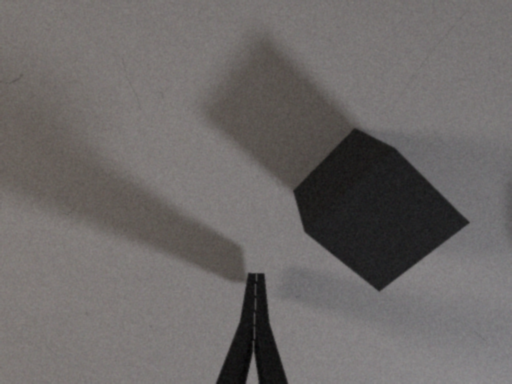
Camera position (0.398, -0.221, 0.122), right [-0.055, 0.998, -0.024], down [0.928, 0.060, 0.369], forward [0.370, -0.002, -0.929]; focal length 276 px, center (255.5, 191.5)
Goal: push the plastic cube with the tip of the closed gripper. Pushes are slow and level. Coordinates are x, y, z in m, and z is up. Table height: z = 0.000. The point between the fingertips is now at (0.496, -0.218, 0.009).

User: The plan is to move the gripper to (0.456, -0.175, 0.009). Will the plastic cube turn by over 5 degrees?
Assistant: Yes

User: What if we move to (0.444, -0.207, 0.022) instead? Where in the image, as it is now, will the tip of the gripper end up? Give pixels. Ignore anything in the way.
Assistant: (290, 208)
